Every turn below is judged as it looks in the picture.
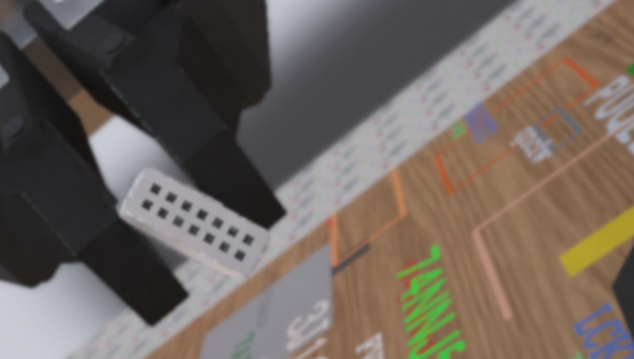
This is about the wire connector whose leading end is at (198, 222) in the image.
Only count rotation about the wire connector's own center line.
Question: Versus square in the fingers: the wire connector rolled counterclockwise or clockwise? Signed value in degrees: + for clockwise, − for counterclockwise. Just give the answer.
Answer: -21
